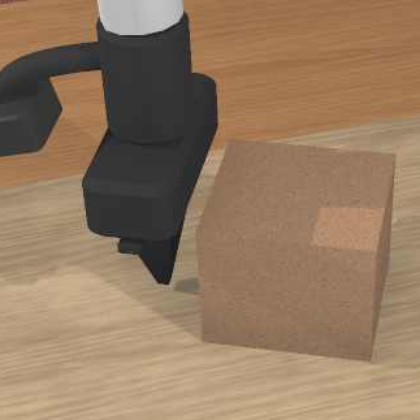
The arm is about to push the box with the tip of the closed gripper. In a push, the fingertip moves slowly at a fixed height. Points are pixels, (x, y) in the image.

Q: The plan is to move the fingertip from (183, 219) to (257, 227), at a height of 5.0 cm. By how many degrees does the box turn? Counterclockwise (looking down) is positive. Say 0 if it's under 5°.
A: 0
